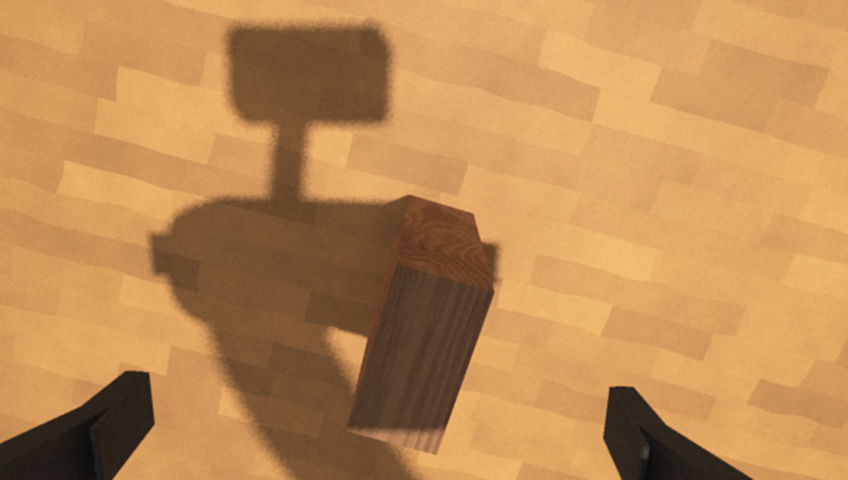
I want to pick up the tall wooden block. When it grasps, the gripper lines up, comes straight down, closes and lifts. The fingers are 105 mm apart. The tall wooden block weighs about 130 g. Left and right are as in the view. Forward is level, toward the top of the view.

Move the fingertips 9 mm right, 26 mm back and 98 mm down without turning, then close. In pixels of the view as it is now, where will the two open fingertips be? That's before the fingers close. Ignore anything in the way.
[292, 325] and [557, 333]

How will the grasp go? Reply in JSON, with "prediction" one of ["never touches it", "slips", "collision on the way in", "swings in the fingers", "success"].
{"prediction": "success"}

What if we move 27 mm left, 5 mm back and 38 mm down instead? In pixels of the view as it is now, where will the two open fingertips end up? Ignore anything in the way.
[120, 345] and [477, 356]

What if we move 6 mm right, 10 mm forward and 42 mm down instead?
[232, 291] and [591, 302]
